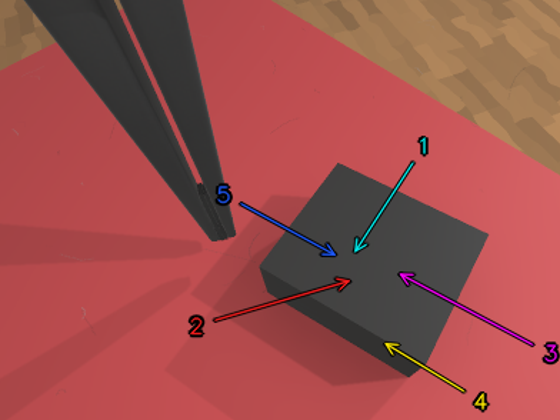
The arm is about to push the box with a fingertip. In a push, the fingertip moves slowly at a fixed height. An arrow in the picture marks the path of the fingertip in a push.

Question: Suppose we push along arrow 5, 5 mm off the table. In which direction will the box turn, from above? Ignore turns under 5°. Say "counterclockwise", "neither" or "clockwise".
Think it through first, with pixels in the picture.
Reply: The push goes from [241, 203] to [334, 254].
In the picture, it goes mostly right.
The center of mass is at [371, 265]. Projected to the push's height, it's at [369, 274].
The push's line passes through the center of mass.
Pushing right, through the center of mass, slides it with almost no turn.
Answer: neither
